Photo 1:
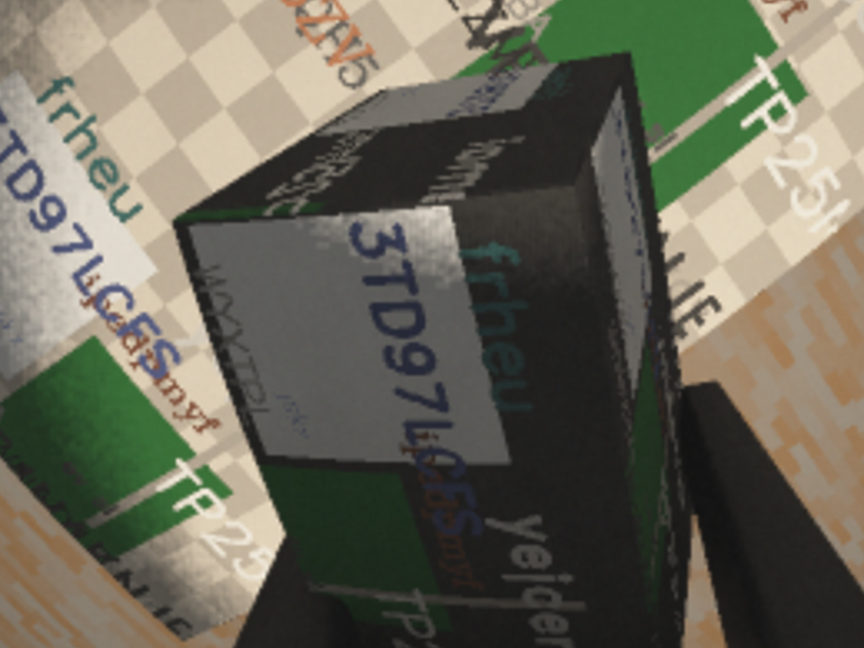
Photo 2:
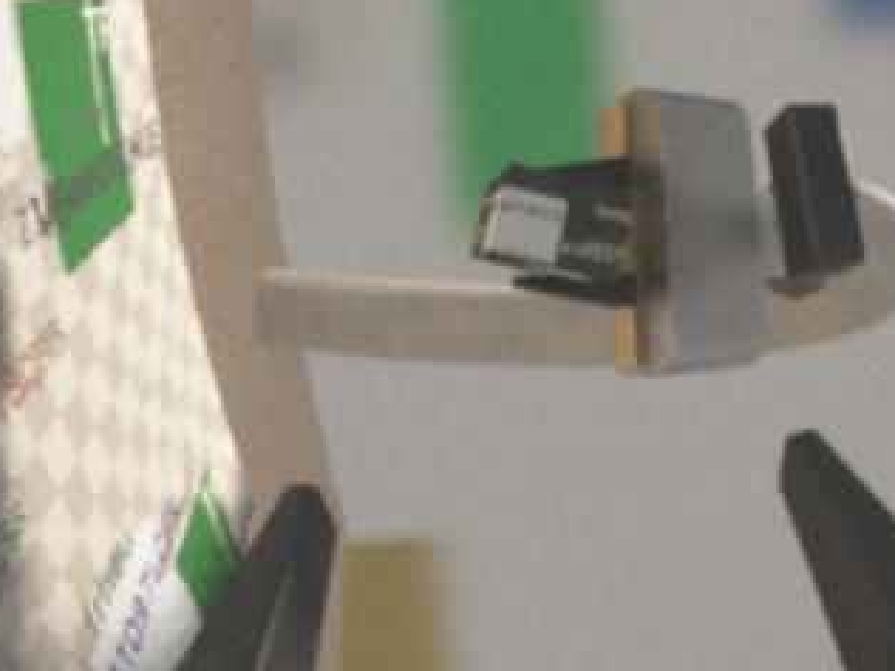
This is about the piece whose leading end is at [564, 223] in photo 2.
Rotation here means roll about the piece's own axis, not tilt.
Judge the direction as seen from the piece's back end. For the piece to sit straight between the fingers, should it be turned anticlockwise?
no
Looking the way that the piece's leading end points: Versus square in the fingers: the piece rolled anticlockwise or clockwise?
anticlockwise
